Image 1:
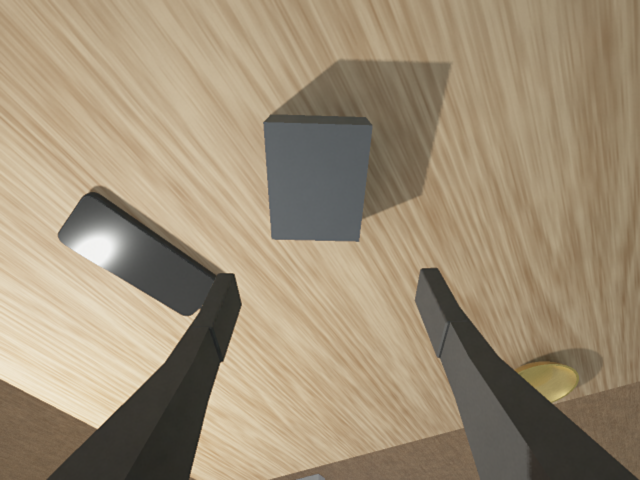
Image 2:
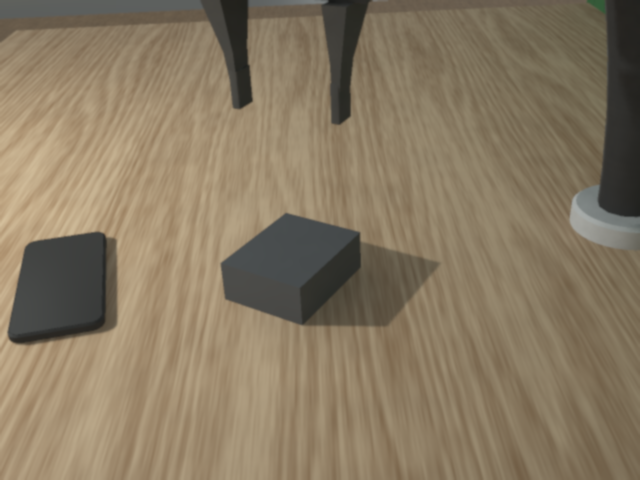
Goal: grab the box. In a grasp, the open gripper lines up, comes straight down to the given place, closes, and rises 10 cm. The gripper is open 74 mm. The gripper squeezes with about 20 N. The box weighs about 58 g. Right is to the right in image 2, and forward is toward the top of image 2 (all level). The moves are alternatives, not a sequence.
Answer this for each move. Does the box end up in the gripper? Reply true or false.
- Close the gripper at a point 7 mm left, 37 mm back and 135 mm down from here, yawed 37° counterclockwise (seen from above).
false
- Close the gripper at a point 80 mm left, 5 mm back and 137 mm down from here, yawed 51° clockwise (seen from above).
false
